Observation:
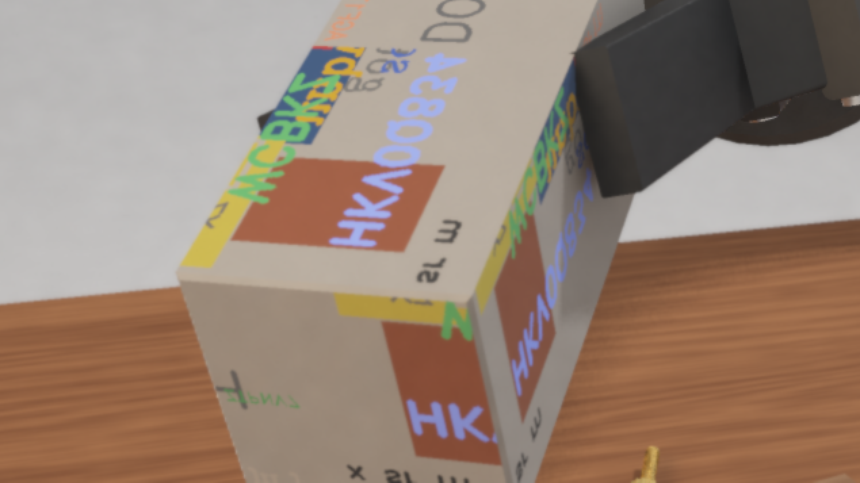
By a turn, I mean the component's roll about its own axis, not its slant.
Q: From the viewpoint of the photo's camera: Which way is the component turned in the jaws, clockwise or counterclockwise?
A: Clockwise

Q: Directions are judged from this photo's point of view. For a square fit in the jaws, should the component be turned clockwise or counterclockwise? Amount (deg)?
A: Counterclockwise, 15°
